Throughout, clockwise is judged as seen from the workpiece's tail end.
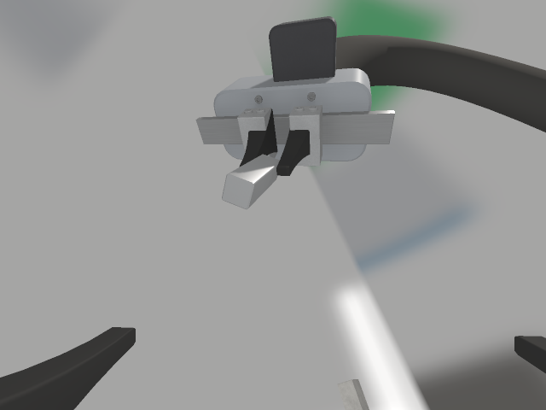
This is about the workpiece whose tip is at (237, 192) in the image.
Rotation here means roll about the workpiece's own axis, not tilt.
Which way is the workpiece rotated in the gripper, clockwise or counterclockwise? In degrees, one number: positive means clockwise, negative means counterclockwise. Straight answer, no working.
-18.6
